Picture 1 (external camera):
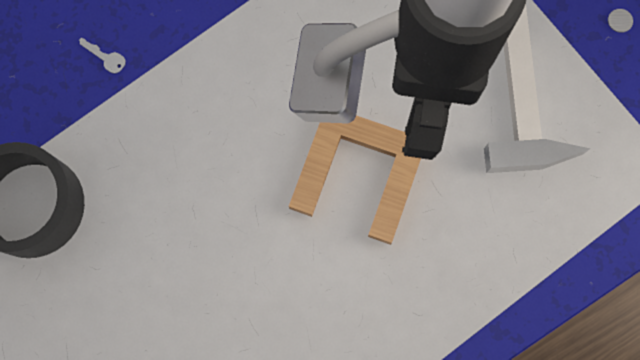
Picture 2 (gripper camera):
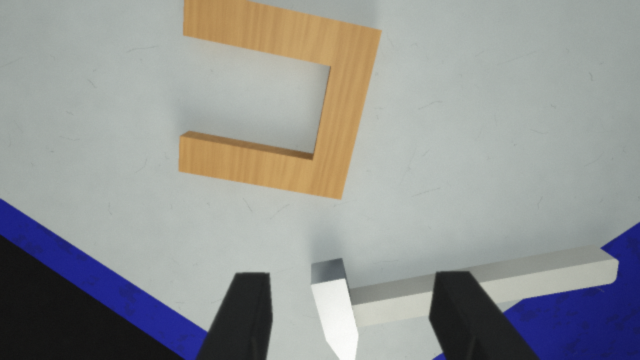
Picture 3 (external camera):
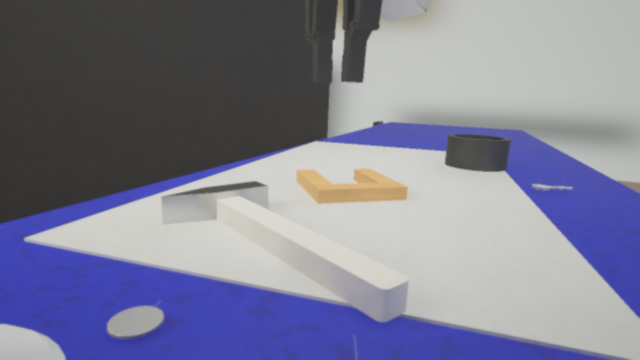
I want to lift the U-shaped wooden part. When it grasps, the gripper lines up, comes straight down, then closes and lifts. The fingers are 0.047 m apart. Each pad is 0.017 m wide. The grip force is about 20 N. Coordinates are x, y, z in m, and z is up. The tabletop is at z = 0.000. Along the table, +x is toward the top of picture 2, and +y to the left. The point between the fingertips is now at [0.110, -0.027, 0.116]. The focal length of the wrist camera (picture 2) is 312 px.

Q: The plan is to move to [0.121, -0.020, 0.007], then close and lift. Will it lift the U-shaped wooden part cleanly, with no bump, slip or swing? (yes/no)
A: no
